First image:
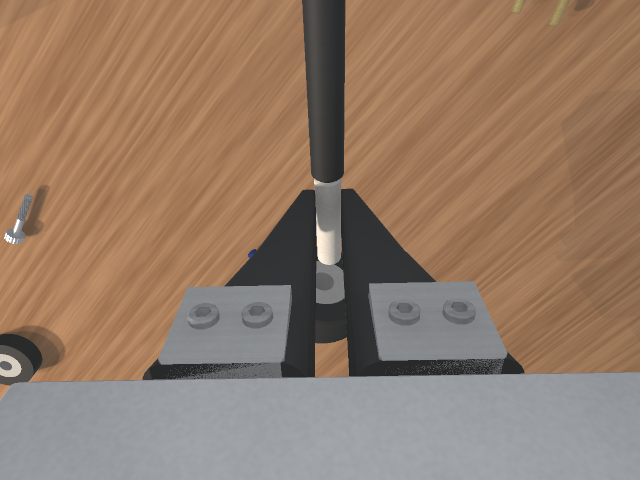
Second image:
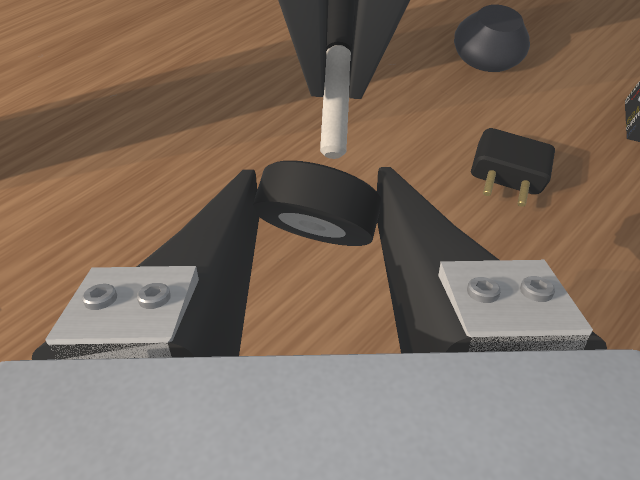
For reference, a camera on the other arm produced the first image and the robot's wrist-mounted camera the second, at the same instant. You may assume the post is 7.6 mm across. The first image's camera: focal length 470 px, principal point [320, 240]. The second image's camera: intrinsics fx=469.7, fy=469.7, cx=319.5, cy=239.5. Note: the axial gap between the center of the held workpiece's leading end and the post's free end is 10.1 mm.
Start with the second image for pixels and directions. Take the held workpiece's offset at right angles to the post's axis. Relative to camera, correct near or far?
Far

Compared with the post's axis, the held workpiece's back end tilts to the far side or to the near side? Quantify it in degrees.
0°

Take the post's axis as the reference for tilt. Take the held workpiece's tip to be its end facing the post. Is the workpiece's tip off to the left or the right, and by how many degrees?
The right, 12°

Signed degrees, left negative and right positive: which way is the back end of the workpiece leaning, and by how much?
-12°
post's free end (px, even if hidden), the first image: [329, 259]
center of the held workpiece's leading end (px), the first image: [322, 281]
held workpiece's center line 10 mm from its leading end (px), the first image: [317, 298]
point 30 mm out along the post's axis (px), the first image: [330, 313]
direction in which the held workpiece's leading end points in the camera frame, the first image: [0.17, -0.69, -0.70]
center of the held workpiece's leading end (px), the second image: [322, 186]
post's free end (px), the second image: [333, 155]
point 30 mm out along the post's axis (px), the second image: [327, 256]
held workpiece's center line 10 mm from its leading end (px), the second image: [313, 219]
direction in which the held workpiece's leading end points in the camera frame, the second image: [0.26, -0.94, 0.22]
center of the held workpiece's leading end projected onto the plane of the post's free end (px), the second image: [324, 153]
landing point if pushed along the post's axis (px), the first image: [322, 261]

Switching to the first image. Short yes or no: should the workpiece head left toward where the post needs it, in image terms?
No
